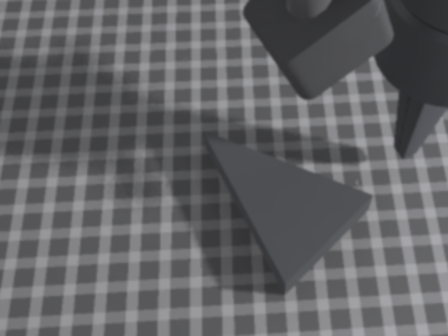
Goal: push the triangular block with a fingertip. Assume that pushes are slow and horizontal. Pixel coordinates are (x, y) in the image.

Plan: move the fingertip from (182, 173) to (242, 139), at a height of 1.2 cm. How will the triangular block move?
It slides, and turns clockwise by about 20° (seen from above).
